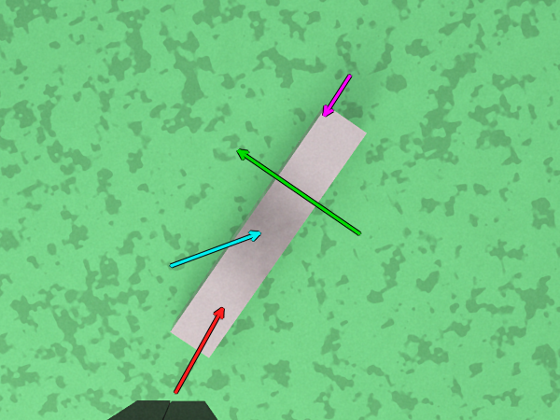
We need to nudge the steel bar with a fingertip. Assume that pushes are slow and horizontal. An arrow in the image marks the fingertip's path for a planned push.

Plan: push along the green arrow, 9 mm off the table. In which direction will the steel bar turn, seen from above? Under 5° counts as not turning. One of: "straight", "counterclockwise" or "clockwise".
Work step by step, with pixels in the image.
The push goes from (359, 233) to (239, 151).
In the image, it goes mostly left.
The center of mass is at (265, 231).
The push's line passes above the center of mass.
Pushing left, above the center of mass, turns it counterclockwise.
Answer: counterclockwise
